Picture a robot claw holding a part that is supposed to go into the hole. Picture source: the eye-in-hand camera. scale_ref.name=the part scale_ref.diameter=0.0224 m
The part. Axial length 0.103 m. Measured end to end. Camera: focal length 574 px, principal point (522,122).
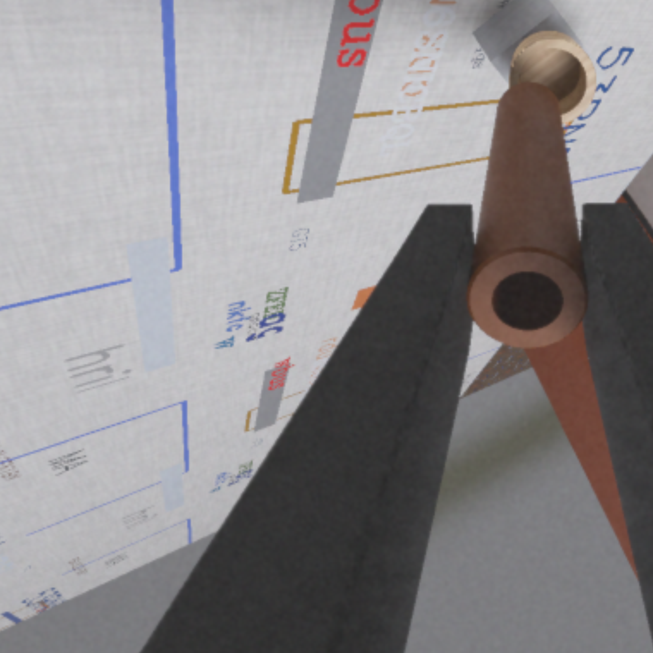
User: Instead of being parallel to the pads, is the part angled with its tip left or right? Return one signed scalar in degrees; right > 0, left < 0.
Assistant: 0
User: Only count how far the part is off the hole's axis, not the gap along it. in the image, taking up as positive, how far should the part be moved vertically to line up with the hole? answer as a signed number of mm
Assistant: +9.0 mm
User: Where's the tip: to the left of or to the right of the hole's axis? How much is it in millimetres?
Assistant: 8.8 mm left
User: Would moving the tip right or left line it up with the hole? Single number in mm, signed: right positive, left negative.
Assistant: 8.8
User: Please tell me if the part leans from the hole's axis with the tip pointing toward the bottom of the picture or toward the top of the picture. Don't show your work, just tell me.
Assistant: up
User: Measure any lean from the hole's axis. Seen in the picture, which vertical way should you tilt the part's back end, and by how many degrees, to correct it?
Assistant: Up, 7°
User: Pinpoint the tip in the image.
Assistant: (528,112)
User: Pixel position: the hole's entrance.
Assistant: (552,82)
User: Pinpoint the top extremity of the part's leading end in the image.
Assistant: (528,81)
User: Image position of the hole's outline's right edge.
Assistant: (587,82)
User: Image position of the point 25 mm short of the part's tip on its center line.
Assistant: (528,139)
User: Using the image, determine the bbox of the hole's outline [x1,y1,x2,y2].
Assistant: [518, 48, 587, 116]
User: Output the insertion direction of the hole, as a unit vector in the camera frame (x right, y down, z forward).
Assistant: [0.01, -0.23, 0.97]
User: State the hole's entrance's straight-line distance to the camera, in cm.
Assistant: 20.9 cm
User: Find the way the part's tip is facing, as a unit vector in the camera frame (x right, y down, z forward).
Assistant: [0.01, -0.35, 0.94]
